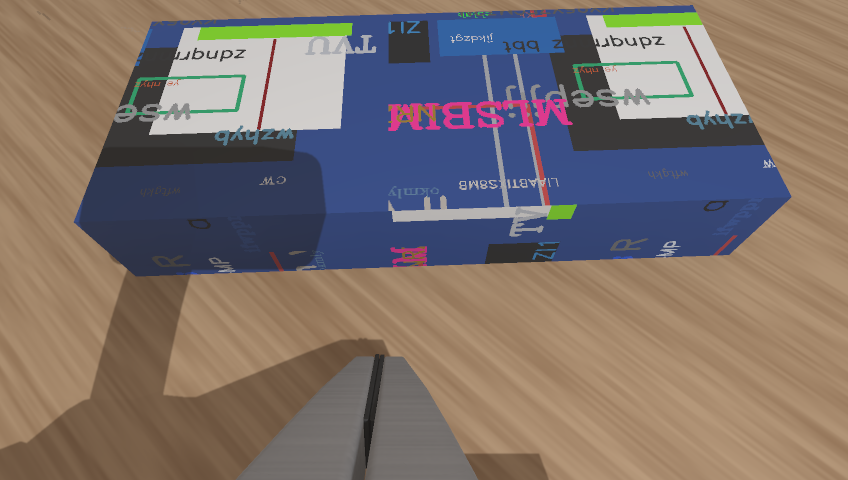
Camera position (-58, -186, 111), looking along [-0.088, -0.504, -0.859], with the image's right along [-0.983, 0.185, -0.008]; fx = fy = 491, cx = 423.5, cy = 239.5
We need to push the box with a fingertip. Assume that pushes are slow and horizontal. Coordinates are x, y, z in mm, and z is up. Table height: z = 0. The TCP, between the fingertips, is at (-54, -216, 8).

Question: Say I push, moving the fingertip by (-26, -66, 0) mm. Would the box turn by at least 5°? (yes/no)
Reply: no
